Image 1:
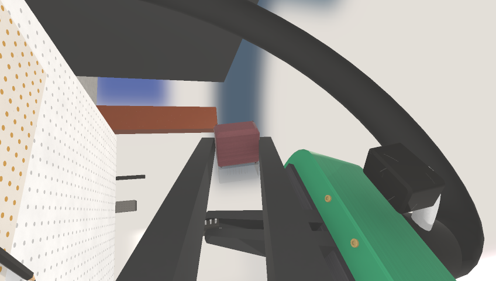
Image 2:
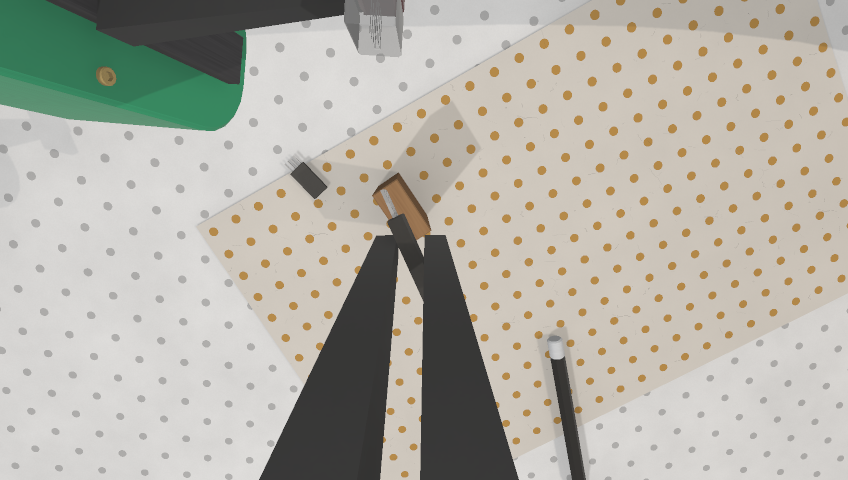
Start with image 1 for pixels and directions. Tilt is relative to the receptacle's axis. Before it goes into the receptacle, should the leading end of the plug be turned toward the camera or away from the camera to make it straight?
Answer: away
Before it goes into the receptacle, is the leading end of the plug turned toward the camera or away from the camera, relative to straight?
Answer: toward
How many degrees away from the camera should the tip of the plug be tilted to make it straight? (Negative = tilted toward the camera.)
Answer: 28°
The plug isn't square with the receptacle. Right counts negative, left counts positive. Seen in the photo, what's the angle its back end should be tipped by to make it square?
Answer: -3°
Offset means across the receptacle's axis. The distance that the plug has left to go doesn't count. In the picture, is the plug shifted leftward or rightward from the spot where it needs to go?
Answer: It's shifted leftward.
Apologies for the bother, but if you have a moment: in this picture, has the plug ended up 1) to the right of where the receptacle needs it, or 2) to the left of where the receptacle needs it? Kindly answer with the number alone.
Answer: 2
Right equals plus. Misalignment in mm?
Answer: -15.1 mm
